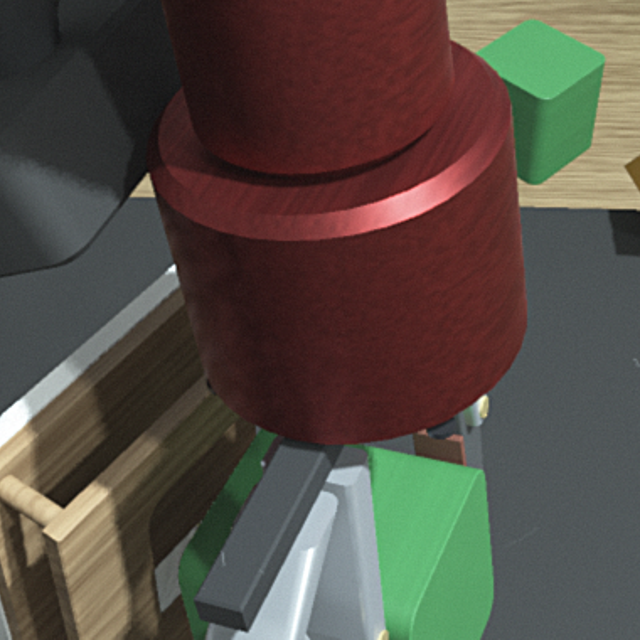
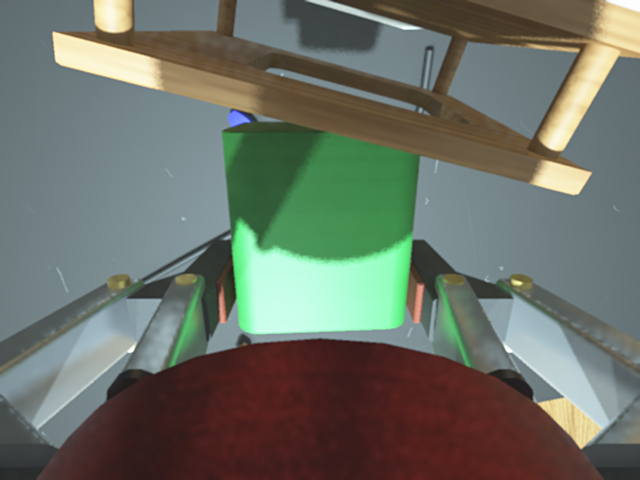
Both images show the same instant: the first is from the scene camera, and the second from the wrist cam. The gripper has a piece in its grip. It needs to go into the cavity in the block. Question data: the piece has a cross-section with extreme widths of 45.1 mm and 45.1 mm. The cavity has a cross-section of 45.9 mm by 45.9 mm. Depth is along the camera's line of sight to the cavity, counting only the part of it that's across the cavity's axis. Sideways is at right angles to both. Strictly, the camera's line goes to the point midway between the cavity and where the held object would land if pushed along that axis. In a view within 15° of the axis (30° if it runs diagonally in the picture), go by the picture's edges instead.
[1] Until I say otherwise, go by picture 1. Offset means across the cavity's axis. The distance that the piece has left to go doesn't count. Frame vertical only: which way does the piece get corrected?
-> Toward the top
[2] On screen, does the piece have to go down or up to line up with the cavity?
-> Up
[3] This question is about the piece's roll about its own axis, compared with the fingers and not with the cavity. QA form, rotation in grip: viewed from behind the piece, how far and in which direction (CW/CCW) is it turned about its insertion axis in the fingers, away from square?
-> 4° CW
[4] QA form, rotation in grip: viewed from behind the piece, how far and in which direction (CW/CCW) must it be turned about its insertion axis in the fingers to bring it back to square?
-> 4° CCW
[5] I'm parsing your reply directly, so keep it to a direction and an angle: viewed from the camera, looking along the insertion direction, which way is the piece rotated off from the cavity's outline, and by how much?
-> clockwise 4°
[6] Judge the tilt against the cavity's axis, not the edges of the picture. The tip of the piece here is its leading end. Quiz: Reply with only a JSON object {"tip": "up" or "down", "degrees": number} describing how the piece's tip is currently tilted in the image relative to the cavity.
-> {"tip": "down", "degrees": 17}
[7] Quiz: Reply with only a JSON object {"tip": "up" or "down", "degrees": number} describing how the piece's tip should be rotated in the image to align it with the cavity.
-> {"tip": "up", "degrees": 17}
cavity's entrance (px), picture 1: (224, 504)
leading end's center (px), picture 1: (240, 558)
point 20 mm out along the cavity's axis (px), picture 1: (296, 549)
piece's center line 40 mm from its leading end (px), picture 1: (411, 601)
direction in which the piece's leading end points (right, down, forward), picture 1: [-0.92, -0.14, 0.37]
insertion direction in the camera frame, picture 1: [-0.81, -0.41, 0.42]
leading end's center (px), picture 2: (318, 125)
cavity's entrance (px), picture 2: (351, 99)
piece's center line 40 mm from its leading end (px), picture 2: (318, 261)
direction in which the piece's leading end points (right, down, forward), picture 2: [0.00, -0.94, -0.35]
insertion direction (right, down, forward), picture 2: [0.24, -0.84, -0.49]
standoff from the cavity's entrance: 9.1 mm
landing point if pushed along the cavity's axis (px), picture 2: (327, 89)
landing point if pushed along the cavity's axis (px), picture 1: (207, 538)
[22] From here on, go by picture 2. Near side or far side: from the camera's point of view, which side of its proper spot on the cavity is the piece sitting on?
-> Far side
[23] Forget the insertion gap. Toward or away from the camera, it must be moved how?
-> Toward the camera
